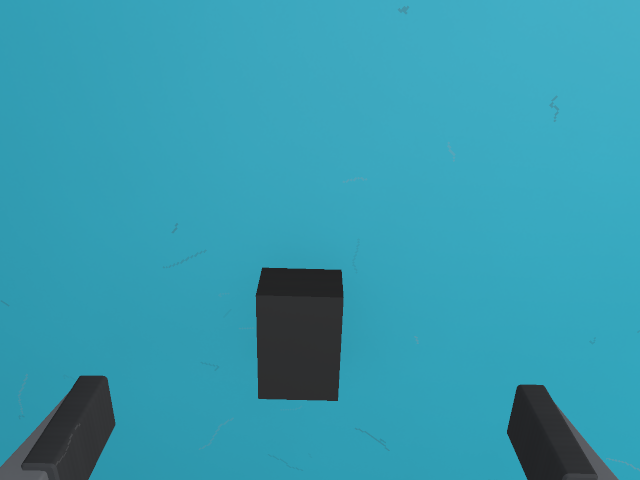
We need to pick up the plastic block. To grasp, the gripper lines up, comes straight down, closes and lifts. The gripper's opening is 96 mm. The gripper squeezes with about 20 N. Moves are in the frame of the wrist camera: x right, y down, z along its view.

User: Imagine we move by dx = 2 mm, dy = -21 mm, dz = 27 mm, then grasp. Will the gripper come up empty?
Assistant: No.

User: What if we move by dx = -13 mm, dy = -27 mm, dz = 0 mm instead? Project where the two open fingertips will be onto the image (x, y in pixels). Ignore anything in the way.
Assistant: (57, 289) and (456, 298)

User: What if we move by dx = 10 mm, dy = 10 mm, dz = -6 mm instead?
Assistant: (143, 454) and (561, 462)

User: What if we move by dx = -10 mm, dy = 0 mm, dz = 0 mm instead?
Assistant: (69, 400) and (468, 408)

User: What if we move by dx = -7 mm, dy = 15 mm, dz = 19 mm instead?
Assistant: (114, 434) and (459, 441)
